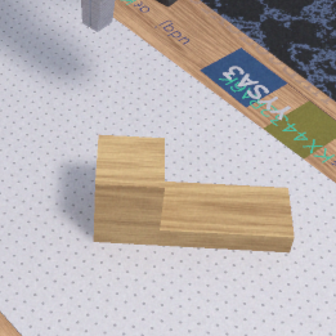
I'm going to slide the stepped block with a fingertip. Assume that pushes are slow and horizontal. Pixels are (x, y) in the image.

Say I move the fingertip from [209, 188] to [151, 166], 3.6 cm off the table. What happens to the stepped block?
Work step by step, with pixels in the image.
In the image, it goes mostly left.
The center of mass is at [163, 200]. Projected to the push's height, it's at [165, 186].
The push's line passes above the center of mass.
Pushing left, above the center of mass, turns it counterclockwise.
Answer: It slides, and turns counterclockwise by about 10° (seen from above).
